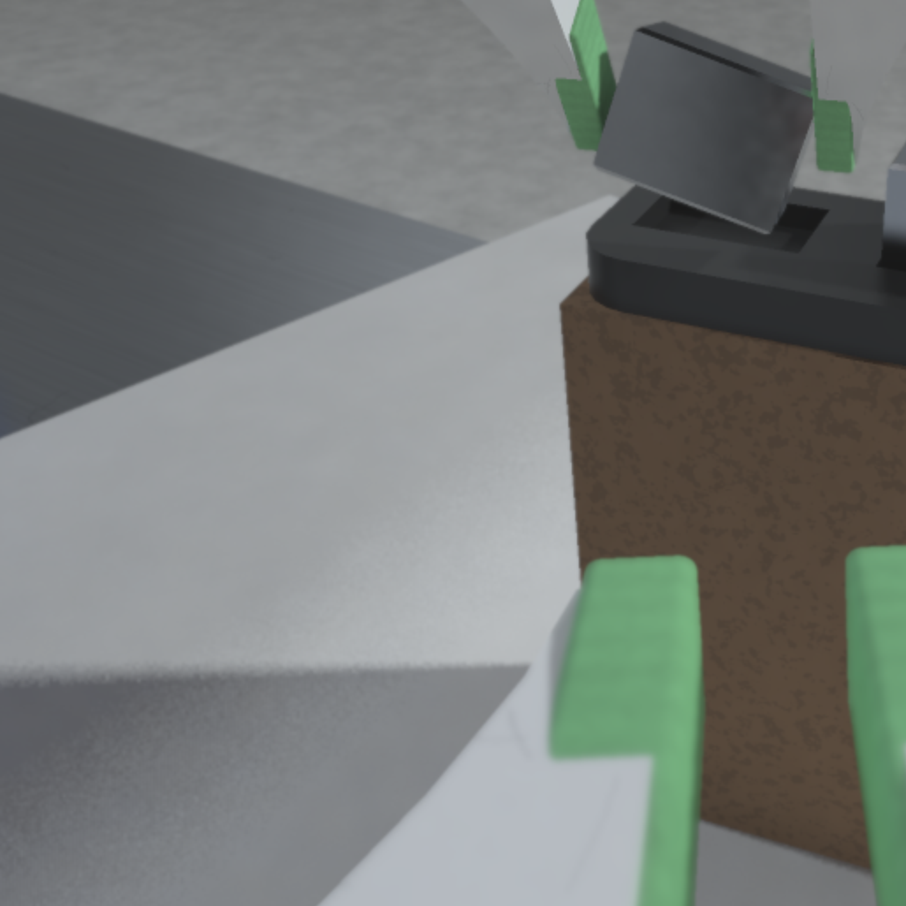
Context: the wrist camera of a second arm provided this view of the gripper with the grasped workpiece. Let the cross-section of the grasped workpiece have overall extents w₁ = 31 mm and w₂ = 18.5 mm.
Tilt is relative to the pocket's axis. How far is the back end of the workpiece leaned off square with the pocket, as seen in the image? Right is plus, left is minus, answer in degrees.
18.8°

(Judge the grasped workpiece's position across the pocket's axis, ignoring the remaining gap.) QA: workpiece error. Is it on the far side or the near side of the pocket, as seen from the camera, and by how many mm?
Near side, 19.4 mm

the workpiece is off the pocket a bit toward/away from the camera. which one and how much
toward, 19.4 mm

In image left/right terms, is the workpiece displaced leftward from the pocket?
Yes

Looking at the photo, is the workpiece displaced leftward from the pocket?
Yes

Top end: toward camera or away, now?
away
